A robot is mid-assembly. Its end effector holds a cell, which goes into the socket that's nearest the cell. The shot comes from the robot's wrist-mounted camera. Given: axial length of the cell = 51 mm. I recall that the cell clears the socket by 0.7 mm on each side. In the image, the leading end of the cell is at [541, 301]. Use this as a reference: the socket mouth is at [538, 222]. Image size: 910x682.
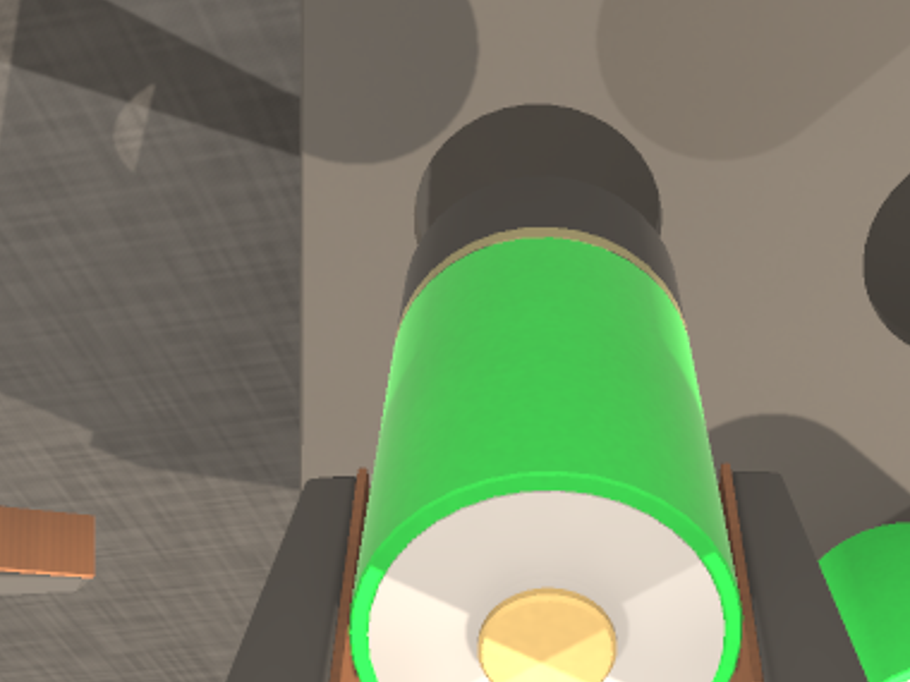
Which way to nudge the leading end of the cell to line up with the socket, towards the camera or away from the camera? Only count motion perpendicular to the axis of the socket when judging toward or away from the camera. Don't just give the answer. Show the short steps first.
Tip at [541, 301], socket at [538, 222]
Gap along the axis ≈ 24.8 mm
Pushed straight in, it lands at [539, 200]
Its miss has a component of 21.6 px towards the camera
Scale that way ≈ 8.4 px/mm
Offset = 21.6 / 8.4 = 2.6 mm
Final answer: Away

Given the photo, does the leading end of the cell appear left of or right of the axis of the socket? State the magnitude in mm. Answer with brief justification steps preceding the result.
Tip at [541, 301], socket at [538, 222]
Gap along the axis ≈ 24.8 mm
Pushed straight in, it lands at [539, 200]
Its miss has a component of 1.9 px right
Scale that way ≈ 9.1 px/mm
Offset = 1.9 / 9.1 = 0.2 mm
Final answer: Right, 0.2 mm

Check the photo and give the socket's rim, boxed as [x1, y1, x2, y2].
[414, 104, 661, 331]

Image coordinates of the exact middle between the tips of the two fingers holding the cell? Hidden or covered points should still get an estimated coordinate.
[545, 509]

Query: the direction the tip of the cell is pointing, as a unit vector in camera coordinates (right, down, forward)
[-0.04, -0.47, 0.88]

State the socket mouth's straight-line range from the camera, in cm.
16.7 cm
